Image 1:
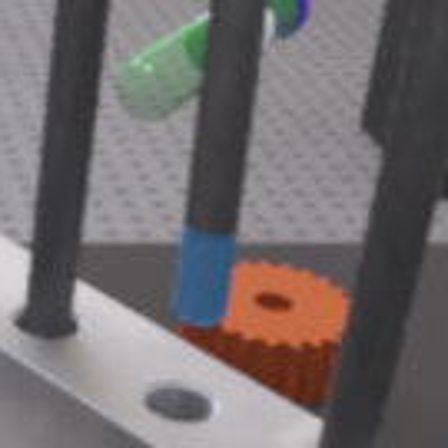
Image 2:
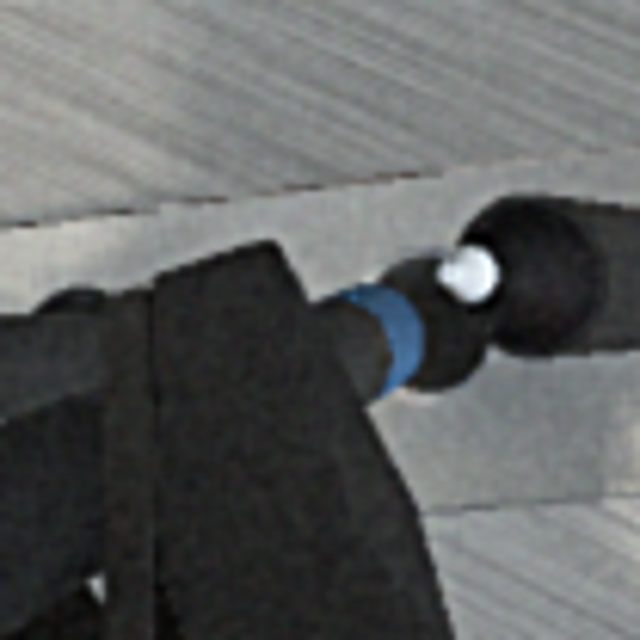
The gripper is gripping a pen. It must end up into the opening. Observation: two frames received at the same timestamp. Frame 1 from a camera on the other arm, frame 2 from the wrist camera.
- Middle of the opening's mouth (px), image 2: (424, 324)
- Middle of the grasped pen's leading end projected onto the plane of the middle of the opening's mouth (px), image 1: (185, 399)
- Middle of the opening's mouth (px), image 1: (180, 401)
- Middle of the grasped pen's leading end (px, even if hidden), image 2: (371, 338)

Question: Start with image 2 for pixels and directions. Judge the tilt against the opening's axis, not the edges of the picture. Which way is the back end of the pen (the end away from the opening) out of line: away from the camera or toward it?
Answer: Toward it
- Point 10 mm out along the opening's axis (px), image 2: (384, 325)
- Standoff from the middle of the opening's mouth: 13.1 mm
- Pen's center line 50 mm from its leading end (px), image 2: (203, 422)

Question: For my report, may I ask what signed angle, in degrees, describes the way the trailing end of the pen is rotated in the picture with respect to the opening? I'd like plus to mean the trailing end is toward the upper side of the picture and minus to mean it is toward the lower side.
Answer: -4.3°

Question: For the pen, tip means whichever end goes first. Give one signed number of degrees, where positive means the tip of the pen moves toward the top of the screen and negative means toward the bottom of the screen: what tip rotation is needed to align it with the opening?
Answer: -4.3
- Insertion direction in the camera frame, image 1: [-0.12, 0.86, 0.49]
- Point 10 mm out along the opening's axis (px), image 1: (191, 339)
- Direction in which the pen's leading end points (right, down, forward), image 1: [-0.09, 0.92, 0.37]

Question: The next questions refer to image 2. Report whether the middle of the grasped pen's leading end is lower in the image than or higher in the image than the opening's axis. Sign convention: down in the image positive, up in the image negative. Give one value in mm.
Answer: 0.8
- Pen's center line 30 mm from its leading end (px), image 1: (226, 100)
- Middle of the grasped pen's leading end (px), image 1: (199, 318)
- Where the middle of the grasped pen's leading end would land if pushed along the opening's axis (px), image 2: (424, 335)

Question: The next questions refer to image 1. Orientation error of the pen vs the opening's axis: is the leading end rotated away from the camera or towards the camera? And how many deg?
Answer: Towards, 7.7°
